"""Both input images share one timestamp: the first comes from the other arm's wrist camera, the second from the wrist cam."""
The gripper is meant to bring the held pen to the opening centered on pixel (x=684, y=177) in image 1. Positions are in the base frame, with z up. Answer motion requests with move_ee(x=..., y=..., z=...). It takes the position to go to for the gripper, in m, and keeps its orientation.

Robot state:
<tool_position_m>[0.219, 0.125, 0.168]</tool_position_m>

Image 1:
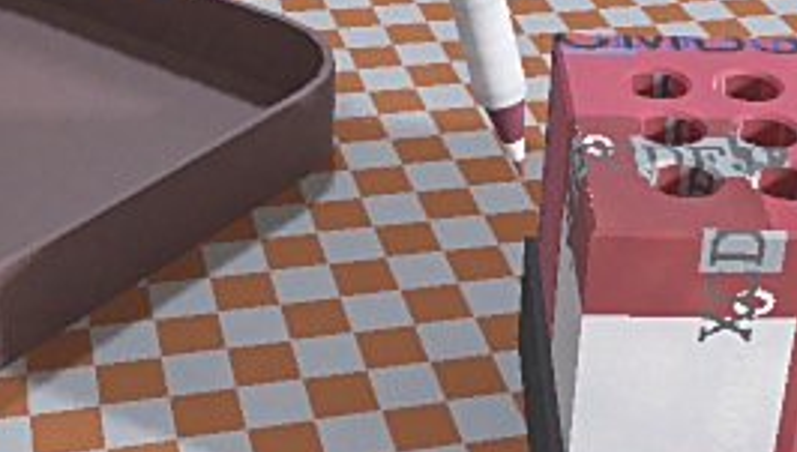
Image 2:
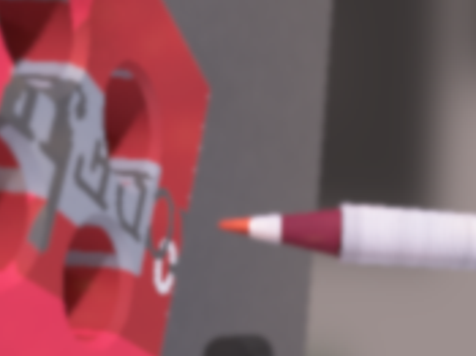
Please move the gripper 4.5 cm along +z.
move_ee(x=0.219, y=0.125, z=0.213)
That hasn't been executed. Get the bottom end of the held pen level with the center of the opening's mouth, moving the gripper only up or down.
move_ee(x=0.219, y=0.125, z=0.168)
